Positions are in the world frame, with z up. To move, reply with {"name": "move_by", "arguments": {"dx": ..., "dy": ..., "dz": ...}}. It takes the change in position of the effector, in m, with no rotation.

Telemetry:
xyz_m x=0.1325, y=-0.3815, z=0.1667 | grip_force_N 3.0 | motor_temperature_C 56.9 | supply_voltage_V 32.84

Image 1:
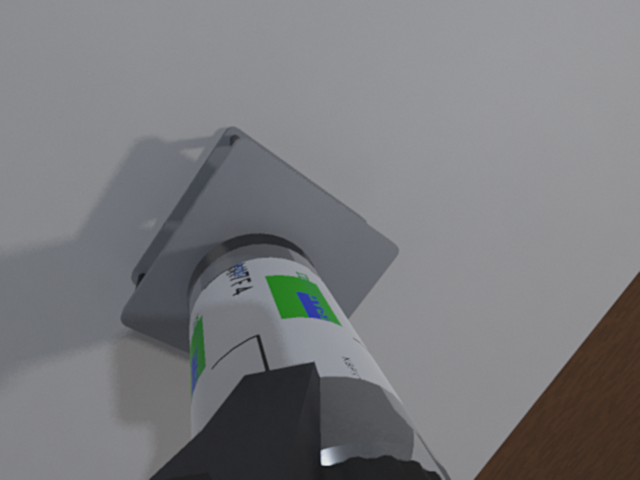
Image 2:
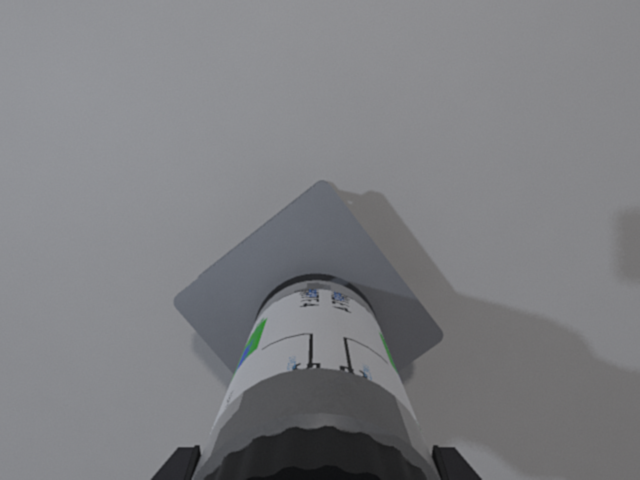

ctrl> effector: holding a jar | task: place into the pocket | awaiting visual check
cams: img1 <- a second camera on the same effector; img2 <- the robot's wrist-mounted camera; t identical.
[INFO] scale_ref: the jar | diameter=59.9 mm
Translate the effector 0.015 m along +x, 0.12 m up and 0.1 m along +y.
{"name": "move_by", "arguments": {"dx": 0.0150, "dy": 0.1000, "dz": 0.1200}}
